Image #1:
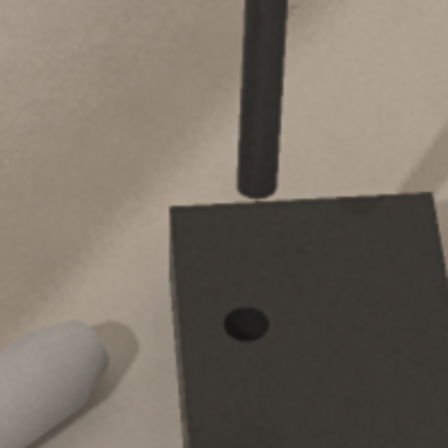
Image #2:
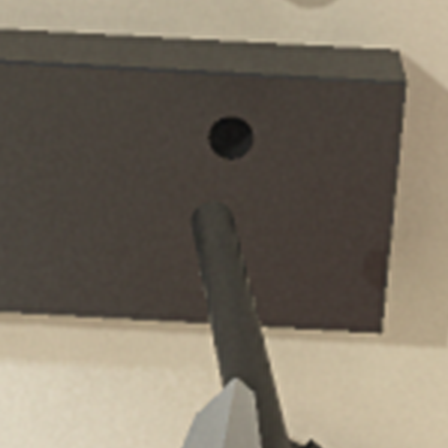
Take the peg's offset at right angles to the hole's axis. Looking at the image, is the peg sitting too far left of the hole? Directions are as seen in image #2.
Yes
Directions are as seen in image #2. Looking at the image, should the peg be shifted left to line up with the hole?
No
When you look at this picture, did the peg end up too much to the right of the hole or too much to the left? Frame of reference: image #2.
left
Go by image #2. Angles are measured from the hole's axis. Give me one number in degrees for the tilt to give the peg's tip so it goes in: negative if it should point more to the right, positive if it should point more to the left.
-7°
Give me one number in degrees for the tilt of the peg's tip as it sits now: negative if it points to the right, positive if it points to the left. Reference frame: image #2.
+7°
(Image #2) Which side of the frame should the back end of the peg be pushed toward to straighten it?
Left
